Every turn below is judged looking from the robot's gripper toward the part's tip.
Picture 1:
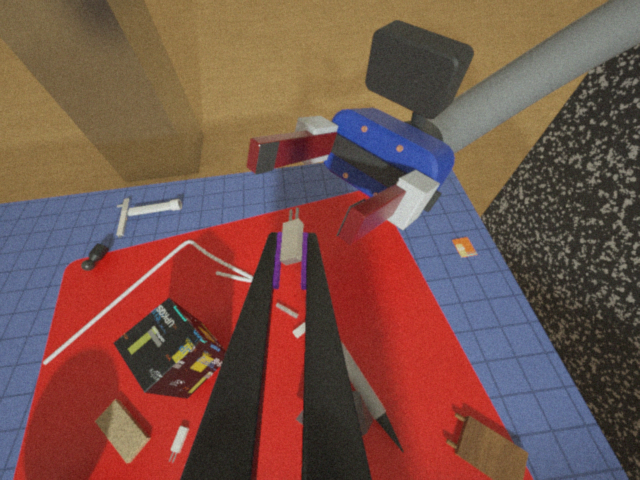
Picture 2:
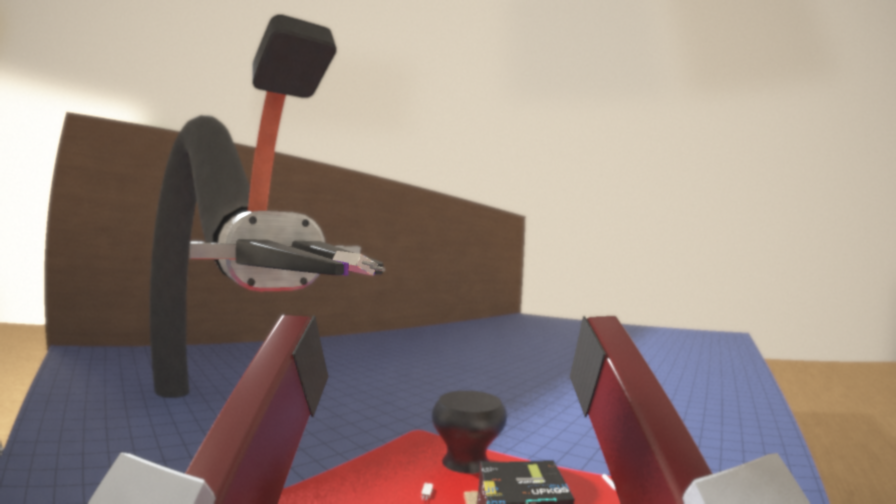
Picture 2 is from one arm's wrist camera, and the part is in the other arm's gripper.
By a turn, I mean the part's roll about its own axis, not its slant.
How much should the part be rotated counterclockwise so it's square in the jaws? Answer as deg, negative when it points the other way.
-27
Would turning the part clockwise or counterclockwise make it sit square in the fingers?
Clockwise
